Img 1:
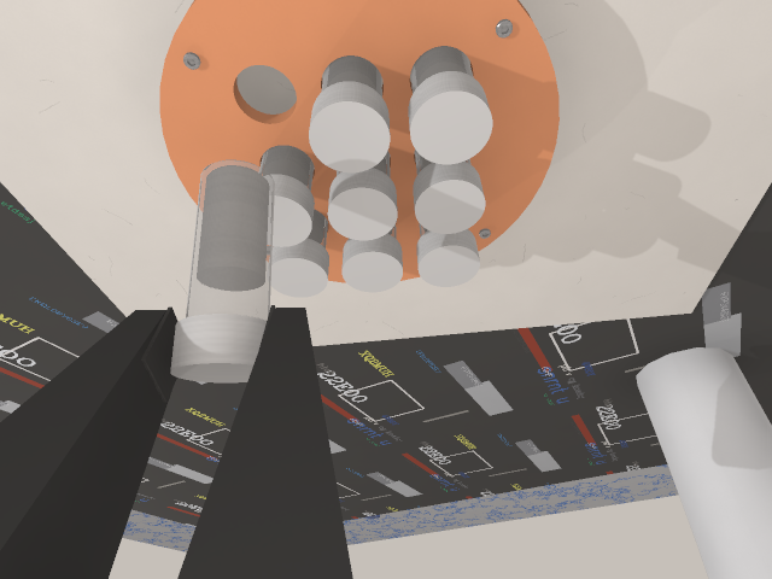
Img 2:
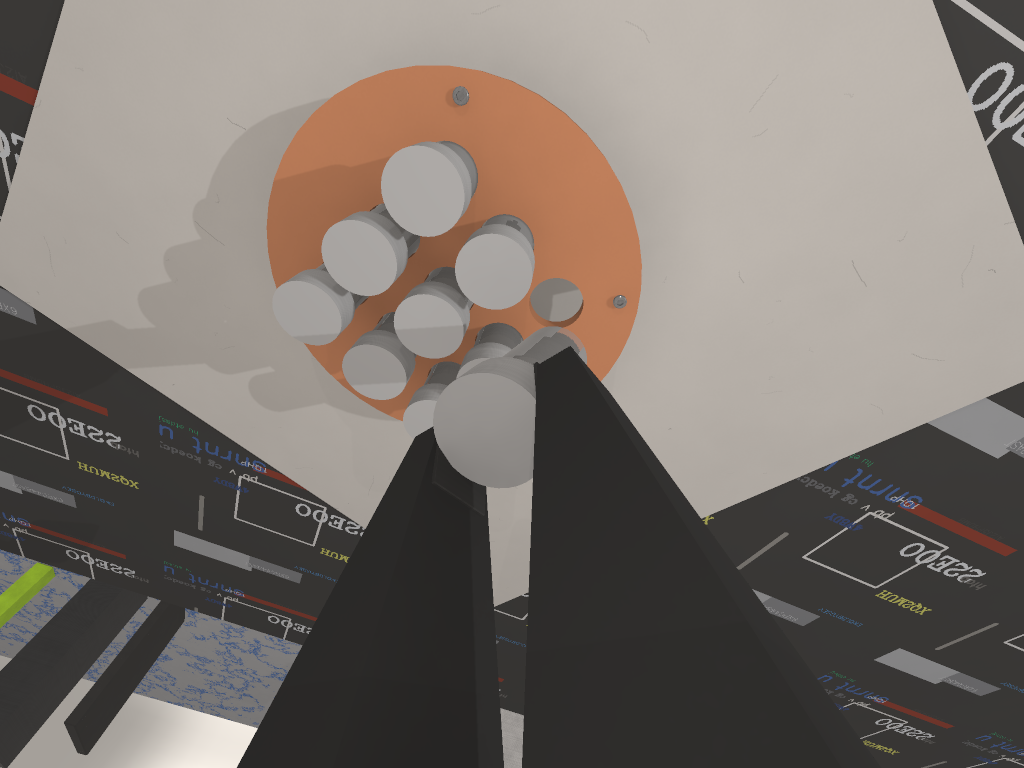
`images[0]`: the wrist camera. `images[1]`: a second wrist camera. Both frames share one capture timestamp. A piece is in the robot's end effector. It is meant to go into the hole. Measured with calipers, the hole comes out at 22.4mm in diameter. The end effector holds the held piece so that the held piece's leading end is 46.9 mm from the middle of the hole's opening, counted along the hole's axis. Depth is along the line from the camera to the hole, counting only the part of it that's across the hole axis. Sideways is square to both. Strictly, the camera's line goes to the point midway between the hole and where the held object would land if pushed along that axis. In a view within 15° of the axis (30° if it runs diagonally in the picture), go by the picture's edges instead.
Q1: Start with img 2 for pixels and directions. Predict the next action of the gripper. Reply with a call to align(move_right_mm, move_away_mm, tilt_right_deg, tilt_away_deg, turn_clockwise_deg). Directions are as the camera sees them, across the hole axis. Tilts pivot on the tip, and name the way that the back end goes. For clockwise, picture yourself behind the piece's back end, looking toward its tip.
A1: align(-0.6, 1.7, 12, 14, 0)
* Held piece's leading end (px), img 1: [238, 179]
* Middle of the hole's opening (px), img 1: [265, 95]
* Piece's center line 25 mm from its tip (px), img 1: [233, 255]
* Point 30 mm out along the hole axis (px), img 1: [251, 143]
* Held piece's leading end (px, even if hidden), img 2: [554, 358]
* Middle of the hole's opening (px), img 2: [556, 304]
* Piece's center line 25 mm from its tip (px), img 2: [533, 382]
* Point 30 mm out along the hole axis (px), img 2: [554, 338]
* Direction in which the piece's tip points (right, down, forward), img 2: [0.31, -0.31, 0.90]
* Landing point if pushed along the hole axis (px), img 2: [557, 300]
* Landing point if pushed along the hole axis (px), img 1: [262, 98]
